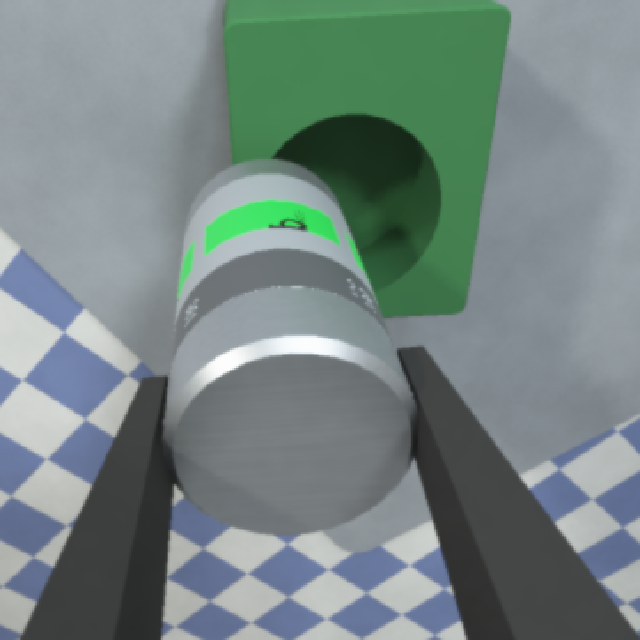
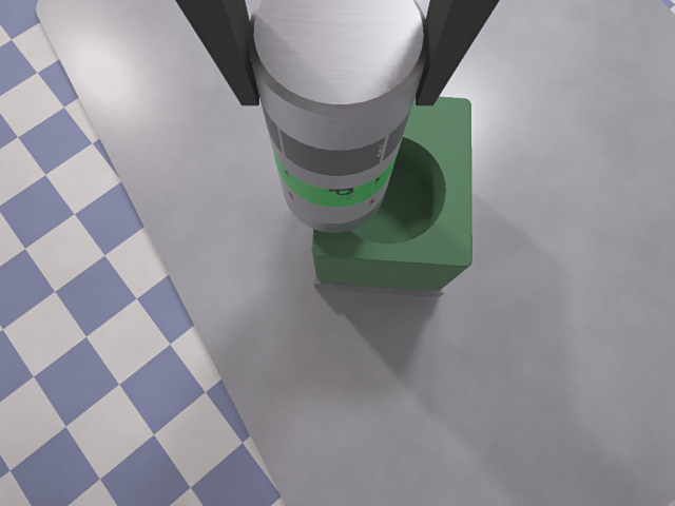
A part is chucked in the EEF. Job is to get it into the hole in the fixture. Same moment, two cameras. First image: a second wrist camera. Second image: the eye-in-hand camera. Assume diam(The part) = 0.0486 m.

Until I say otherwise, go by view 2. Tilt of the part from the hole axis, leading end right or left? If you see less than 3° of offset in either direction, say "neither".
neither
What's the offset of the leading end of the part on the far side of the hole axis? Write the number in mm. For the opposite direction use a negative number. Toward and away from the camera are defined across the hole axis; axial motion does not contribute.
-5.6
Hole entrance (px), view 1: [347, 214]
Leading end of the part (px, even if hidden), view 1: [265, 238]
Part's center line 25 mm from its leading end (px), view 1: [269, 274]
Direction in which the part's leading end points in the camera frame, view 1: [-0.05, -0.61, 0.79]
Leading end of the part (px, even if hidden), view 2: [333, 185]
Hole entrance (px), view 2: [386, 187]
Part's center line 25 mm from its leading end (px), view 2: [334, 161]
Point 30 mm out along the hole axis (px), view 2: [394, 159]
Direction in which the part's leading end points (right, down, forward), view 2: [-0.02, 0.26, 0.97]
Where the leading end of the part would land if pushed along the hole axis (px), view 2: [333, 190]
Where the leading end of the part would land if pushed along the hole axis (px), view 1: [264, 230]
